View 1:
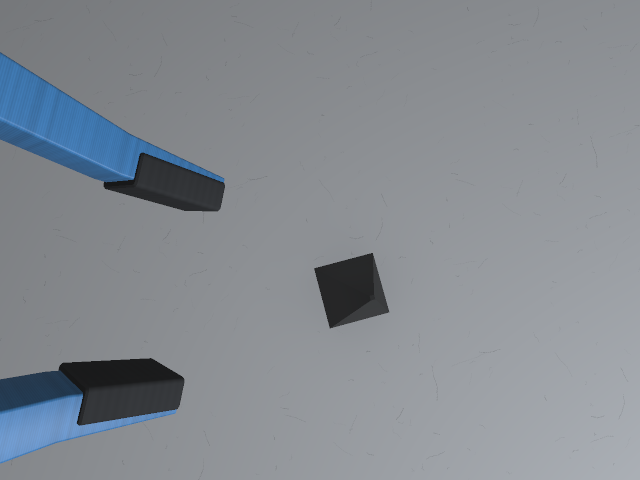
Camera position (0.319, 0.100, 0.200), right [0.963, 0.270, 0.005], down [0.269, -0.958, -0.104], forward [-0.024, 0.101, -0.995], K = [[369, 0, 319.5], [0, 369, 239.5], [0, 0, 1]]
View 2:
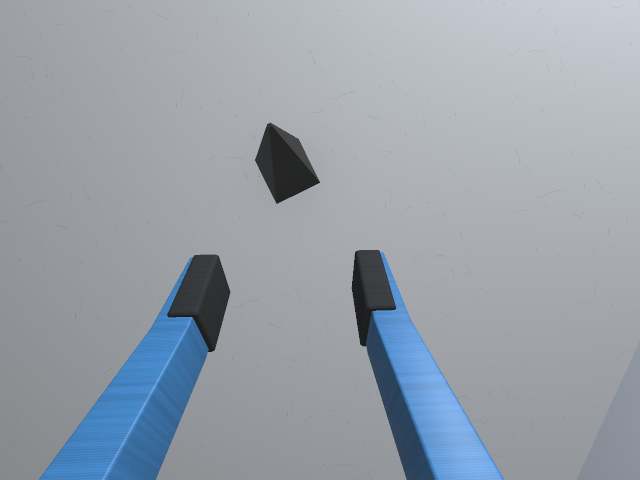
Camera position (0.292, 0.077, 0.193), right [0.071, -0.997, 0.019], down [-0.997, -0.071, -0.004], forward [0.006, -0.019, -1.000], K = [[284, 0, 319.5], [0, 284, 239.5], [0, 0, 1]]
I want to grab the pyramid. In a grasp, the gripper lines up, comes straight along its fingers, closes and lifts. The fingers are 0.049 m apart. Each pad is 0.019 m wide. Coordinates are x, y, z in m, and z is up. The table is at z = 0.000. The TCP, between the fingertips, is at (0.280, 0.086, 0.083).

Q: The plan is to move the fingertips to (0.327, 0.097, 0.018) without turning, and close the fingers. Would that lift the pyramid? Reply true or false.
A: true

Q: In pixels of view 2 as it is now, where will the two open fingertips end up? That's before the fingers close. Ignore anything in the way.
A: (246, 183) and (326, 181)

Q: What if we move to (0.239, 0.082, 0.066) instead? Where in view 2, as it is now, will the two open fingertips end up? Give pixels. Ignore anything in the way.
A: (240, 362) and (350, 358)

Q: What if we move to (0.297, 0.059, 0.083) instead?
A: (296, 234) and (423, 231)
